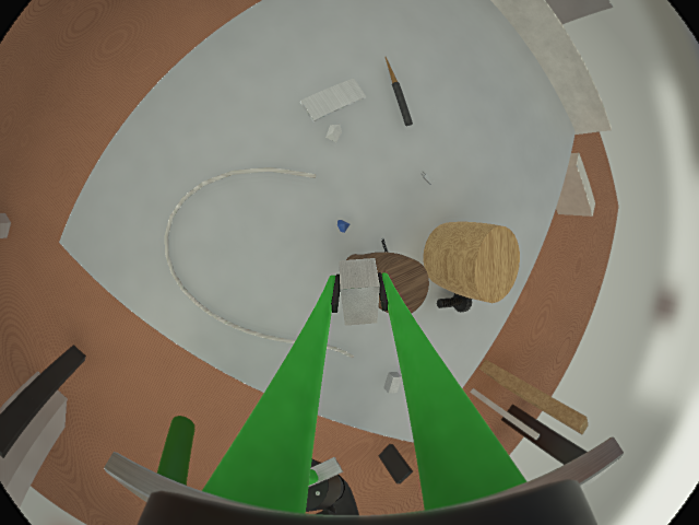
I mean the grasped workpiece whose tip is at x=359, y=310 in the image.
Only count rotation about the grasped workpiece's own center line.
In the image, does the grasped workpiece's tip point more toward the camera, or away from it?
away

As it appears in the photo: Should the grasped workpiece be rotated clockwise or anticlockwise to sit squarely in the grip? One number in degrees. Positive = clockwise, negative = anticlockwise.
3.0
